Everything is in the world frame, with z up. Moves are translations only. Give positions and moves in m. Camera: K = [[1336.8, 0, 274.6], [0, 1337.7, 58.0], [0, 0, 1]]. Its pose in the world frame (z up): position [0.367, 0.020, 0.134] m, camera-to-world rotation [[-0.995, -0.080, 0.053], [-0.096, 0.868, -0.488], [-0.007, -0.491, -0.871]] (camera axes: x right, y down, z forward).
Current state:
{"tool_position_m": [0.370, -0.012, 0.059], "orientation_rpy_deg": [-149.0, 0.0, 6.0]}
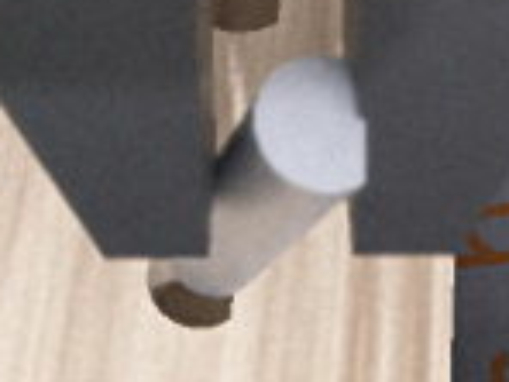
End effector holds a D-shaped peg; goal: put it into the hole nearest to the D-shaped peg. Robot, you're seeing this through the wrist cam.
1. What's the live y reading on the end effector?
-0.012 m
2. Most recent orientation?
[-149.0, 0.0, 6.0]
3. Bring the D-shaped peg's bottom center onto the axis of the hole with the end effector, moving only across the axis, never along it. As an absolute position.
[0.371, -0.011, 0.059]
